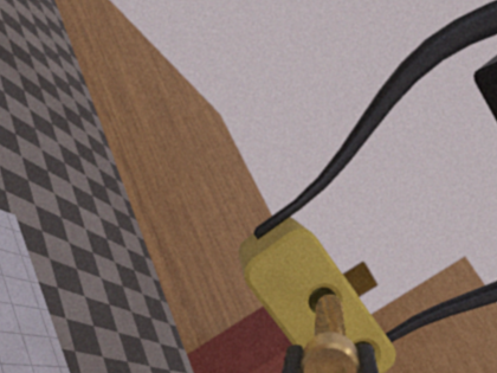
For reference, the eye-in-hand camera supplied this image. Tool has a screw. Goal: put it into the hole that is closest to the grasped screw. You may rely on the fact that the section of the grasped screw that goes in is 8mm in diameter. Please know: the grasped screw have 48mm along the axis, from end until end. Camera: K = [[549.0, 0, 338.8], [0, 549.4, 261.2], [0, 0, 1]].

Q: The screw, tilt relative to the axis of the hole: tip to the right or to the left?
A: Right
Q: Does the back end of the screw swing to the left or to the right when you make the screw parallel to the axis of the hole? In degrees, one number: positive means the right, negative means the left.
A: +11
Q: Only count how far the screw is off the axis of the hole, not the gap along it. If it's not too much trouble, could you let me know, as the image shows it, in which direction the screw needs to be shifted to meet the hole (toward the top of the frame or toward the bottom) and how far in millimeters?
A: Toward the bottom of the frame, 1.5 mm
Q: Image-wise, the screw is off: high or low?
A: High
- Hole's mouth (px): (323, 302)
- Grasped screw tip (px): (329, 307)
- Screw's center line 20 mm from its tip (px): (329, 329)
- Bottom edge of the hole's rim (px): (323, 316)
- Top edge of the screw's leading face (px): (329, 294)
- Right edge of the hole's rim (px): (338, 301)
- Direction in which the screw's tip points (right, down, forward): [-0.02, -0.20, 0.98]
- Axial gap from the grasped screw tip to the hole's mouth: 11.5 mm
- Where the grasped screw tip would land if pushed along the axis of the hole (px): (322, 297)
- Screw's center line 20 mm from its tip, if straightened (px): (345, 327)
